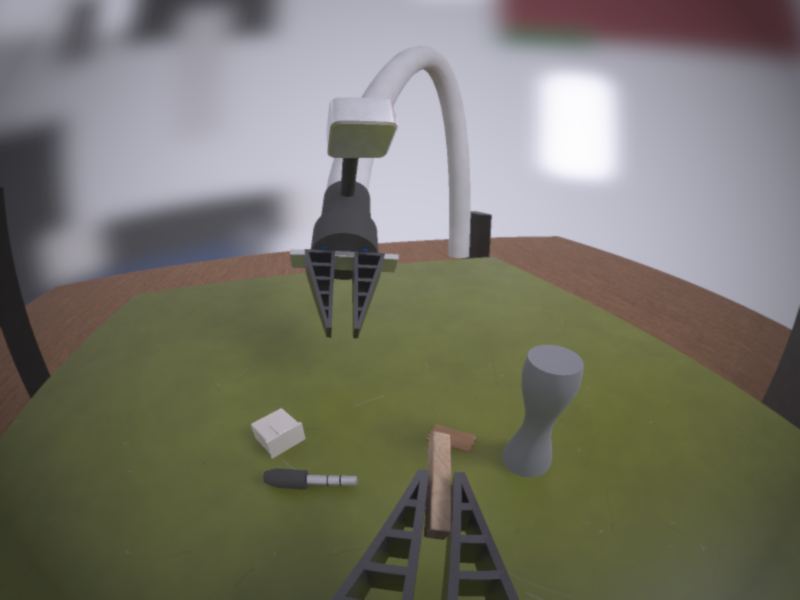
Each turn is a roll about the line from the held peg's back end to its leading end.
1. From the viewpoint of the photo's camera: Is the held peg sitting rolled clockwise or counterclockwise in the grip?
Clockwise
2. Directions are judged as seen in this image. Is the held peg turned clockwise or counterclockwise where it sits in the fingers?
Clockwise
